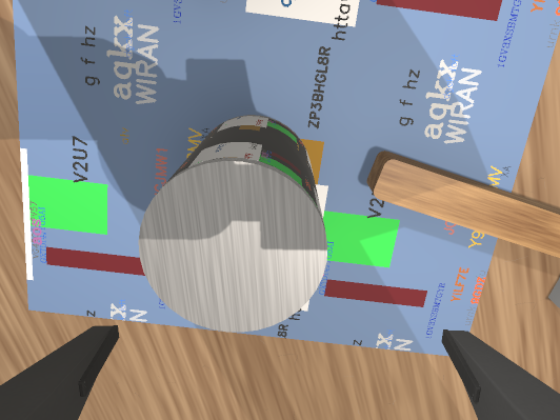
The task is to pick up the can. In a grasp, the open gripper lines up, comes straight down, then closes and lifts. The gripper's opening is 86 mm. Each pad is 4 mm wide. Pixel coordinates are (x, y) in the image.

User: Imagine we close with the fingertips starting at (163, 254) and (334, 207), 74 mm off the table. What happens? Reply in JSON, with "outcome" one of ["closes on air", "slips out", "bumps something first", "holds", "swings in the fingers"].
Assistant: {"outcome": "holds"}
